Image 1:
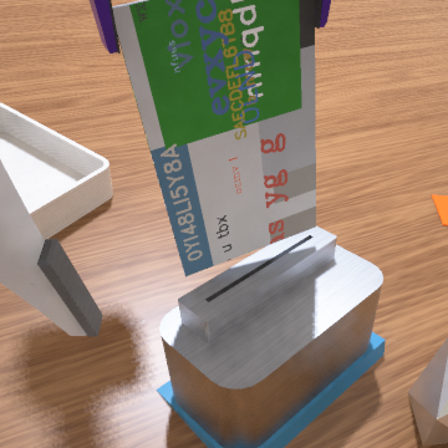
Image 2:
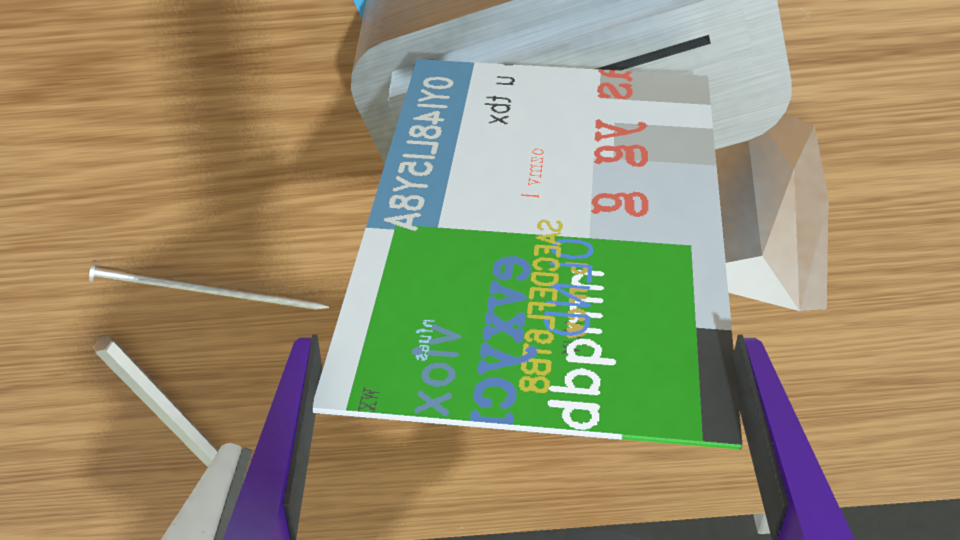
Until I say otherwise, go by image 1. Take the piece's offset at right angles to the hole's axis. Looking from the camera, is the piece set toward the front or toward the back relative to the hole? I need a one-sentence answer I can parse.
It is set toward the back.

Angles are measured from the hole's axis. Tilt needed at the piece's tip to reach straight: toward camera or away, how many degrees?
Toward, 4.4°

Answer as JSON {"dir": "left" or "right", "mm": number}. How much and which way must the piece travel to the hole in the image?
{"dir": "right", "mm": 3.9}

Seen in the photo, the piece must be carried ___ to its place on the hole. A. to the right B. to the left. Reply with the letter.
A

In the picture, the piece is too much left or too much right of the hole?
Too much left

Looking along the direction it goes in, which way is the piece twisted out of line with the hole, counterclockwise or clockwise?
It's twisted 19.2° clockwise out of line.

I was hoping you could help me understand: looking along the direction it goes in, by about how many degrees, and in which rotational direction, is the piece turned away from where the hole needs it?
19.2° clockwise

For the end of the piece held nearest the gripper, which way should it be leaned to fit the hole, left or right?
right

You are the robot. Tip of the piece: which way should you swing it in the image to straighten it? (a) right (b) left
b
